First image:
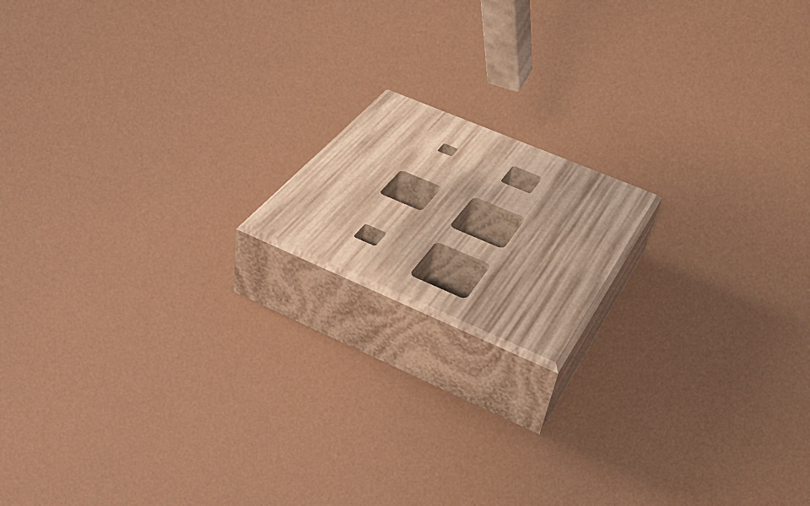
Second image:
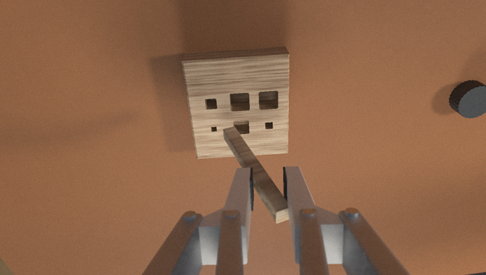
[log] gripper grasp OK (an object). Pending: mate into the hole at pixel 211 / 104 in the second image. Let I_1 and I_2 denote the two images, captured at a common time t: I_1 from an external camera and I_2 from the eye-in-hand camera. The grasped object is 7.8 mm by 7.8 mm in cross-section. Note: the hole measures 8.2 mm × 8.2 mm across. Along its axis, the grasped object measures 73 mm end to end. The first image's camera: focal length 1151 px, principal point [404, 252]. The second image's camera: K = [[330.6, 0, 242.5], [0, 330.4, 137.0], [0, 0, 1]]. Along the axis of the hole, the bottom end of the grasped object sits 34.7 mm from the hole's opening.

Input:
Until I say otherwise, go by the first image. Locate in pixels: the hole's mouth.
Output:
[521, 179]

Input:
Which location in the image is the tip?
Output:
[509, 75]

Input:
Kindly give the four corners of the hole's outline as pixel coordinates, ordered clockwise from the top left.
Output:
[513, 165], [542, 177], [530, 193], [500, 181]

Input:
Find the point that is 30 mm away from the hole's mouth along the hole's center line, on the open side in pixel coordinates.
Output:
[546, 75]

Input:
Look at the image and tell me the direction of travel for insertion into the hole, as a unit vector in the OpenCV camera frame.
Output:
[-0.12, 0.75, 0.65]

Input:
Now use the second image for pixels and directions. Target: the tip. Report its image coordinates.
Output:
[229, 132]

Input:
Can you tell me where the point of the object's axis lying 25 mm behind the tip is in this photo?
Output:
[244, 155]

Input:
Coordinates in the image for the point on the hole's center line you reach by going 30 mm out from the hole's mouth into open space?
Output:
[208, 123]

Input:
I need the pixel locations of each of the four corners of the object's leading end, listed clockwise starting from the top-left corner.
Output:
[222, 129], [234, 126], [235, 136], [223, 139]

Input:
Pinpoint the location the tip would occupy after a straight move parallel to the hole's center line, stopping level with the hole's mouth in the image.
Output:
[229, 108]

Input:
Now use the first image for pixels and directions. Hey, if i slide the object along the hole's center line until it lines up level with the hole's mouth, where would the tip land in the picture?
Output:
[483, 198]

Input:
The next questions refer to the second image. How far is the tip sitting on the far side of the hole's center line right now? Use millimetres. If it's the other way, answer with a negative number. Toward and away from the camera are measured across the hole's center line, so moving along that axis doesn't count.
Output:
+2.6

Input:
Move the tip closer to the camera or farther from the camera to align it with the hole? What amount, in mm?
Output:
2.6 mm closer

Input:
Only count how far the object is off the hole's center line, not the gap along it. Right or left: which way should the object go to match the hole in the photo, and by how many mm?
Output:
Left, 13.4 mm

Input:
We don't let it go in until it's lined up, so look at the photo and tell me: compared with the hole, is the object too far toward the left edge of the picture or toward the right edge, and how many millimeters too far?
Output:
Toward the right edge, 13.4 mm

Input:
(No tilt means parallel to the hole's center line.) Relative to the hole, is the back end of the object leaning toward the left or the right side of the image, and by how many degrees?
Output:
Toward the right side, 20 degrees

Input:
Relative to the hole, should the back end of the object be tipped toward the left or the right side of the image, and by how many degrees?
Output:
Toward the left side, 20 degrees

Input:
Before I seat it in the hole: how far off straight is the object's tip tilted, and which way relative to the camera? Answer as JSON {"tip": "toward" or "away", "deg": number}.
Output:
{"tip": "toward", "deg": 2}

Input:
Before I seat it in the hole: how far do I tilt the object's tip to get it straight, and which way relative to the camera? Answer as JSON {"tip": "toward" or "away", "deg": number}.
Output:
{"tip": "away", "deg": 2}

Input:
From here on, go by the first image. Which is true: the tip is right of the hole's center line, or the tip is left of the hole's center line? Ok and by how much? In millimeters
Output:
8.0 mm left
